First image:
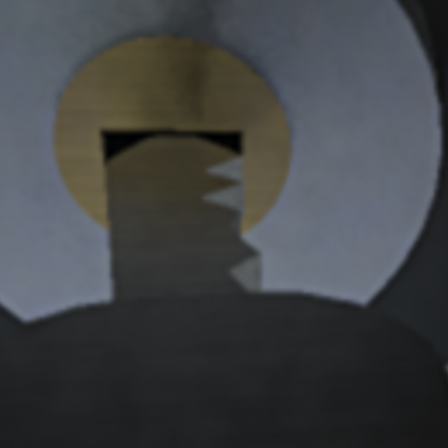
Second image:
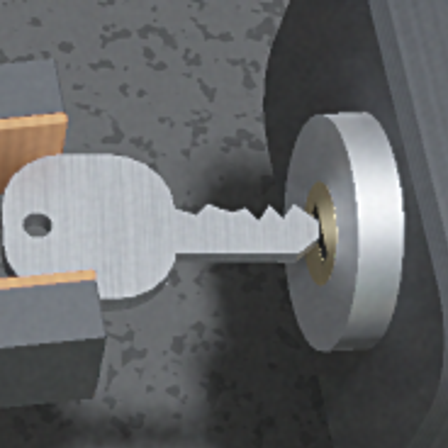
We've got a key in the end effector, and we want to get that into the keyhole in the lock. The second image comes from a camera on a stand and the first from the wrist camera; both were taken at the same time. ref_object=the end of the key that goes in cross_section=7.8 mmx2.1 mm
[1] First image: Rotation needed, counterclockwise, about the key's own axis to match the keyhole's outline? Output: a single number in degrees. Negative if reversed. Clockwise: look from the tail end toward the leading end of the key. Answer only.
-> 0
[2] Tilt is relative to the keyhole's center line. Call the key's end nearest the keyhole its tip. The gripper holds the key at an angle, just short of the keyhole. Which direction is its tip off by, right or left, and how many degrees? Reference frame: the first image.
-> Left, 6 degrees
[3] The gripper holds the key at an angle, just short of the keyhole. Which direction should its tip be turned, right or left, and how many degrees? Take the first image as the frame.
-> Right, 6 degrees
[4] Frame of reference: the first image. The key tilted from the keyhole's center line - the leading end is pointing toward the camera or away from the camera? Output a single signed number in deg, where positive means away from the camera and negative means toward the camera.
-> 5
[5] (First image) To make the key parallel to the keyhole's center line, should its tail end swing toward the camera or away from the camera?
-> away
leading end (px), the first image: (172, 153)
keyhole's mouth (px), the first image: (172, 148)
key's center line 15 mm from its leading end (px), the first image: (188, 281)
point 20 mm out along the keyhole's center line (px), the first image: (149, 351)
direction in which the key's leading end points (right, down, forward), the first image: [-0.14, -0.65, 0.75]
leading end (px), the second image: (317, 233)
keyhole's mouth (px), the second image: (319, 233)
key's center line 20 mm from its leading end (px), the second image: (166, 232)
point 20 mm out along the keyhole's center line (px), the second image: (172, 241)
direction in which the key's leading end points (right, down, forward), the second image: [1.00, 0.01, -0.04]
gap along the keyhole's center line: 0 mm
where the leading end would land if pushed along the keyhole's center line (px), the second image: (320, 233)
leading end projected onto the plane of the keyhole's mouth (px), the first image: (172, 150)
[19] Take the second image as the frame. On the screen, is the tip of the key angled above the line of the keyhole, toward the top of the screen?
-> No
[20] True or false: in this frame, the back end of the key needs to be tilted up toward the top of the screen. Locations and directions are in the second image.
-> False
